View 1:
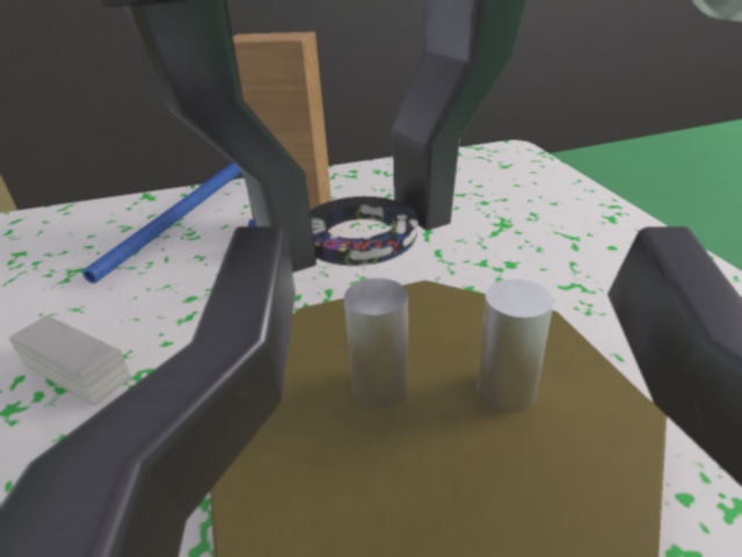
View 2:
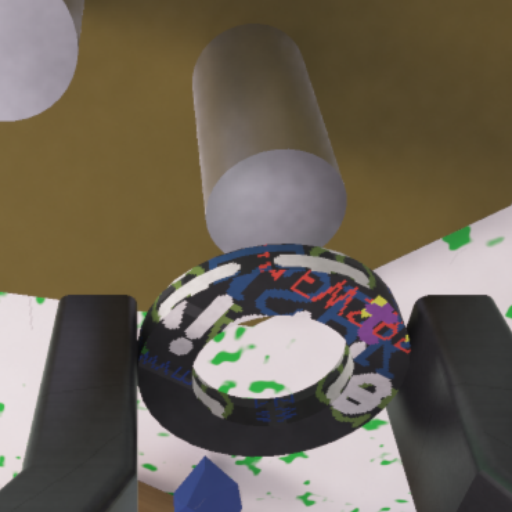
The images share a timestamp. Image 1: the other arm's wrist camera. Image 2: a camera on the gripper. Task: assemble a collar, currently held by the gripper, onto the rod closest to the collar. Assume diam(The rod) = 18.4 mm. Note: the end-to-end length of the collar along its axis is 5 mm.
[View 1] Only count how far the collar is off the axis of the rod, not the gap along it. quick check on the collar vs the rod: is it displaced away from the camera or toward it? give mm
away from the camera, 10.7 mm
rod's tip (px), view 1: (375, 295)
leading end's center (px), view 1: (359, 235)
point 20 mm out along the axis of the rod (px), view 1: (372, 234)
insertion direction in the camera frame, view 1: [0.05, 0.83, 0.55]
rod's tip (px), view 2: (275, 211)
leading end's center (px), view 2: (267, 347)
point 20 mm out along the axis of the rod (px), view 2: (297, 314)
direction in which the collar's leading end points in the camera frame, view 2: [0.00, -0.73, 0.69]
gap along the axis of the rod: 13.9 mm
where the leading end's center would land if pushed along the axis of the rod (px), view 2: (255, 278)
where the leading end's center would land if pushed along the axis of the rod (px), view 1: (362, 275)
